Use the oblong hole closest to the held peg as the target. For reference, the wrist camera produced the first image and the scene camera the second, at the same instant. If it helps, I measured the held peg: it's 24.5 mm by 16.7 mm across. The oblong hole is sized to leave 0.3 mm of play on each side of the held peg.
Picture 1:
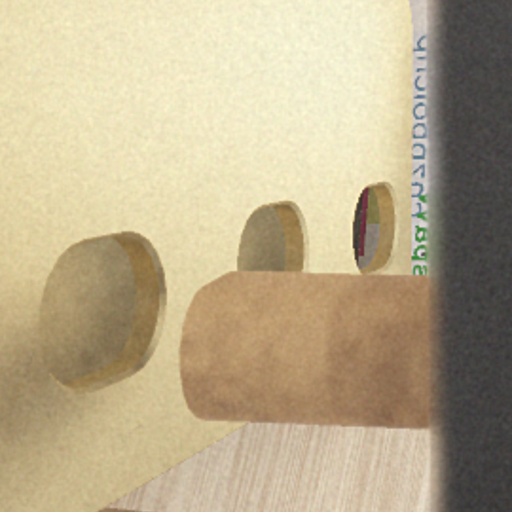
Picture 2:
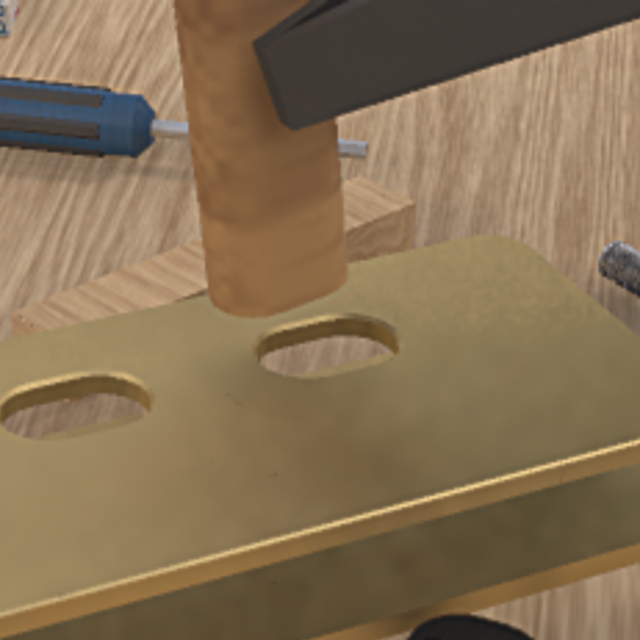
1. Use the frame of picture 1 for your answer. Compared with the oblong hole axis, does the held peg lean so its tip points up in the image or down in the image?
Down
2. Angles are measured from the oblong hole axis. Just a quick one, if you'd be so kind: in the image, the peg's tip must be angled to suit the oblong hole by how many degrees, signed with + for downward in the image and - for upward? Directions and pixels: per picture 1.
-2.2°
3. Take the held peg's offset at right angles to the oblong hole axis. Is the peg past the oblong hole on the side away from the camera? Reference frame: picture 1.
Yes
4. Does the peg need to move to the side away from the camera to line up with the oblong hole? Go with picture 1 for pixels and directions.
No
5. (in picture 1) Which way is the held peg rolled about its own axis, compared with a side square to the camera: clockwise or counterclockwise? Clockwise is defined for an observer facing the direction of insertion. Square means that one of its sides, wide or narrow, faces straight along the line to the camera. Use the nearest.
Counterclockwise
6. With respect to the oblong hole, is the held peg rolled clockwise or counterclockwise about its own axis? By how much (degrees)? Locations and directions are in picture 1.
Counterclockwise, 3.6°
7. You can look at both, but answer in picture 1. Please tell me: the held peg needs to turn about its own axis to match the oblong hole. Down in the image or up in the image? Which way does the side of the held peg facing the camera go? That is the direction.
Up
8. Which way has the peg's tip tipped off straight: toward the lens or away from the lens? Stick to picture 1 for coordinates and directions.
Toward the lens, by 6.1°.
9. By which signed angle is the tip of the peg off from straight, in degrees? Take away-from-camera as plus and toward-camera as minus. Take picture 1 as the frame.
-6.1°
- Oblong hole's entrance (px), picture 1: [108, 310]
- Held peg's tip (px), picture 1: [220, 343]
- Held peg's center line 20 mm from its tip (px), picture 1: [374, 348]
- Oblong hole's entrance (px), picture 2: [327, 344]
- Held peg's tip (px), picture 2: [279, 282]
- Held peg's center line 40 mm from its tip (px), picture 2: [257, 64]
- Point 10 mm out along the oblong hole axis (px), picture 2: [328, 292]
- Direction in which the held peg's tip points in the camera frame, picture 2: [0.03, 0.76, 0.65]
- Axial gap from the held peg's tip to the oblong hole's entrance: 0.0111 m
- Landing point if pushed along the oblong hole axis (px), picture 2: [278, 340]
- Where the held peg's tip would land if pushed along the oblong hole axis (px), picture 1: [141, 337]
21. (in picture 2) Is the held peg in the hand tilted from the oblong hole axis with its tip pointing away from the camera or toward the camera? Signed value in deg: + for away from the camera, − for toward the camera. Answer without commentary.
3.7
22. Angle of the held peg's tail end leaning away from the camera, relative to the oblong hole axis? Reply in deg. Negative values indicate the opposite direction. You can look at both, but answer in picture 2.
-3.7
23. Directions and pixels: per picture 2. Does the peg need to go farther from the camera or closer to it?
Closer to the camera, by 1.0 mm.
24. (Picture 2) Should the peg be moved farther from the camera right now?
No
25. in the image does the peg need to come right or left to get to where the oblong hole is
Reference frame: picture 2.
right
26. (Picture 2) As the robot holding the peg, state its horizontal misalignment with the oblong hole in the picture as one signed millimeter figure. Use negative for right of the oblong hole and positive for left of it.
+8.3 mm
